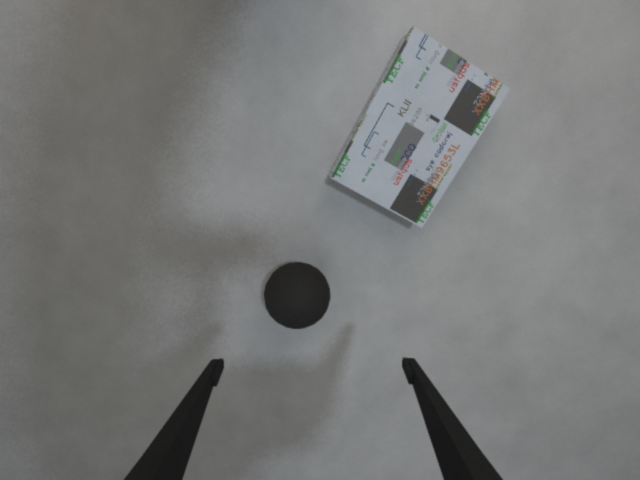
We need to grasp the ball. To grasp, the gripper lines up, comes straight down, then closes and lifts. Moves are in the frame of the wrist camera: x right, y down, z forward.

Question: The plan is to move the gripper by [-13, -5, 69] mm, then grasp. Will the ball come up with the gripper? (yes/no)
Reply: no

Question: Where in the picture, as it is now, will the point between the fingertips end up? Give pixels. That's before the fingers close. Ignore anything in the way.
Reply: [295, 320]

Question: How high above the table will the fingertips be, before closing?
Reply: 31 mm
